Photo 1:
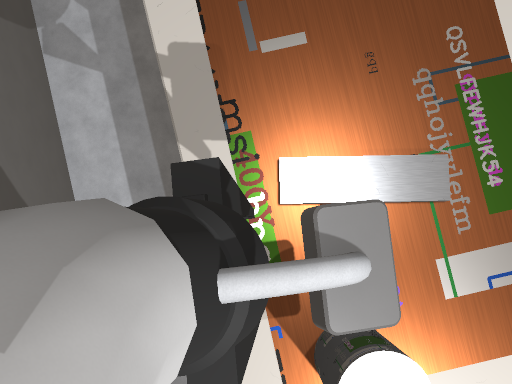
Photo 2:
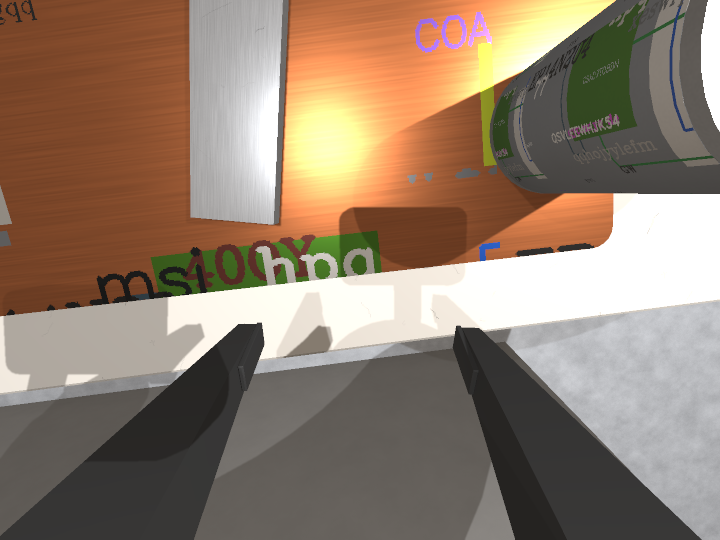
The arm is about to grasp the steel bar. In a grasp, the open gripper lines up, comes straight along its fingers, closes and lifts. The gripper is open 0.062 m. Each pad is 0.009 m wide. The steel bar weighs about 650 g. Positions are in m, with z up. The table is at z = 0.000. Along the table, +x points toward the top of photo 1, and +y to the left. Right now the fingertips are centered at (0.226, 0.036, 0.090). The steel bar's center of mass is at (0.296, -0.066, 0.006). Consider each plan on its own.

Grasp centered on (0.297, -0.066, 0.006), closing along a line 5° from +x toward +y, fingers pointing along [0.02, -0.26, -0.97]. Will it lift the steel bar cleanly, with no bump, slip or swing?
Yes

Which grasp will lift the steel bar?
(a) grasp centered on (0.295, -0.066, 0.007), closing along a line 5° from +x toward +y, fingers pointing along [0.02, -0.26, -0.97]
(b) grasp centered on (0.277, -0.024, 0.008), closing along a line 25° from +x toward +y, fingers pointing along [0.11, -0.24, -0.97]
(a)

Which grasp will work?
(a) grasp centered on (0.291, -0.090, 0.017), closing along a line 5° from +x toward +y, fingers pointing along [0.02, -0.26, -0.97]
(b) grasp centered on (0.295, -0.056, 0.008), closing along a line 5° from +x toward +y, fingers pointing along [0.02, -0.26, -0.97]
(b)
